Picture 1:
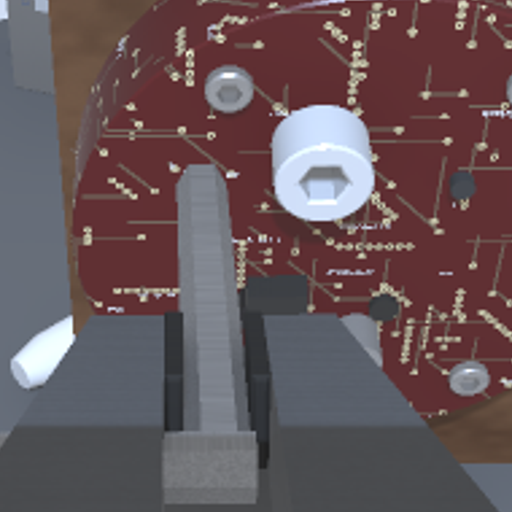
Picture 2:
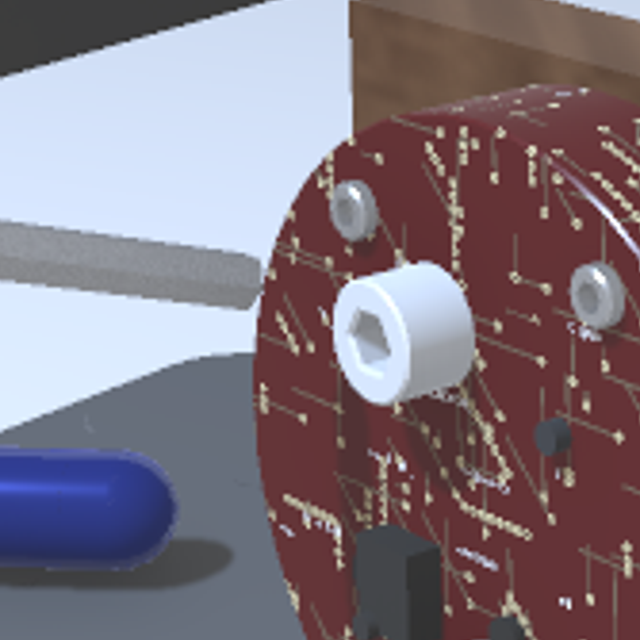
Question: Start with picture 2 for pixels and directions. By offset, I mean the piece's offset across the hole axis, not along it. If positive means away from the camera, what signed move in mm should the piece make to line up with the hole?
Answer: -14 mm
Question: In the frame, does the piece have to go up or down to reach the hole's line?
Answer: It has to go down in the frame.
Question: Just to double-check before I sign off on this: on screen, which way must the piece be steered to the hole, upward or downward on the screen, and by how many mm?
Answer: Downward, 10 mm
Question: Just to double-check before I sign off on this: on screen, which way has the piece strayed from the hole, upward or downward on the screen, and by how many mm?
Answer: Upward, 10 mm
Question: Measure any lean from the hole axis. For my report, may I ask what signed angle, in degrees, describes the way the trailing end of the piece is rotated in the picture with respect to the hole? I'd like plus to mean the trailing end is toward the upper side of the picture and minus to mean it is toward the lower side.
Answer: +17°
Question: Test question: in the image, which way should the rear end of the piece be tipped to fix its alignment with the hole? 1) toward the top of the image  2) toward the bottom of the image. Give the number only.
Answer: 2
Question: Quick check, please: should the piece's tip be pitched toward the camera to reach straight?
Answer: Yes
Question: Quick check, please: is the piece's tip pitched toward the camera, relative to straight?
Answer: No
